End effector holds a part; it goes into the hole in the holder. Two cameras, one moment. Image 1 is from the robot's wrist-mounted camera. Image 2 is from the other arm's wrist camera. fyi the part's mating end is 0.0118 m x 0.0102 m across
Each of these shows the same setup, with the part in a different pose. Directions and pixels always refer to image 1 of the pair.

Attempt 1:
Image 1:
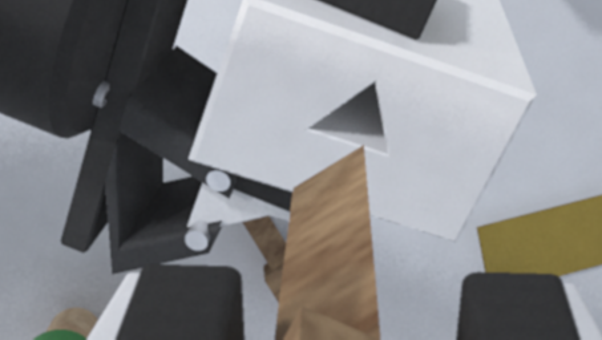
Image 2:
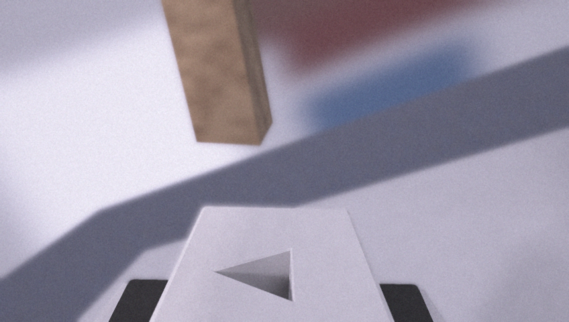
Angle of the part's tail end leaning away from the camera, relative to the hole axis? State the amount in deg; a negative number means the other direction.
-11

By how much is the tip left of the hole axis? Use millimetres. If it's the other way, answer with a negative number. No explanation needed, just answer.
2.0

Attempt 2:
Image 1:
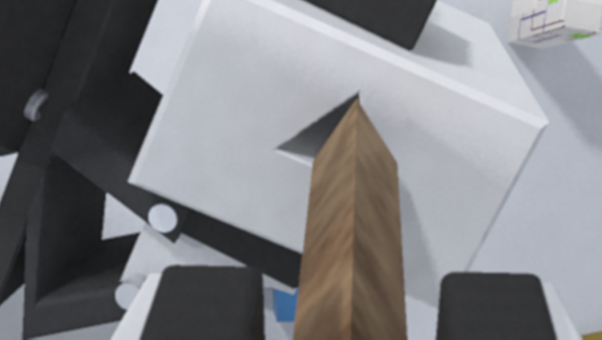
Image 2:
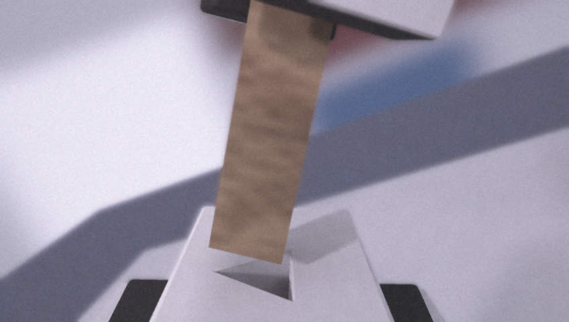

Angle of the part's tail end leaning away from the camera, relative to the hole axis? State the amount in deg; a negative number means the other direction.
11

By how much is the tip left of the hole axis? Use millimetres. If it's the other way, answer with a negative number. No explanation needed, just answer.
-2.9

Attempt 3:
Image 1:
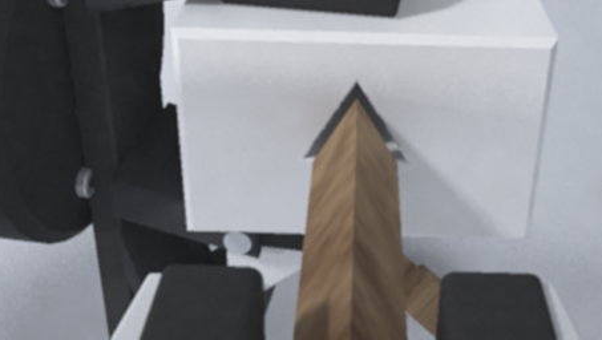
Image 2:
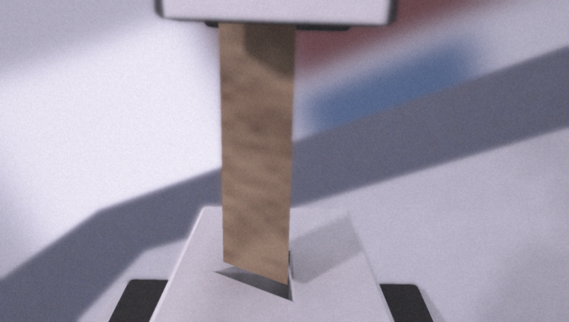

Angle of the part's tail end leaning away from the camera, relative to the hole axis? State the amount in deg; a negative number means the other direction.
0

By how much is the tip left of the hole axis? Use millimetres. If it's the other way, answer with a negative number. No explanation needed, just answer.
0.0
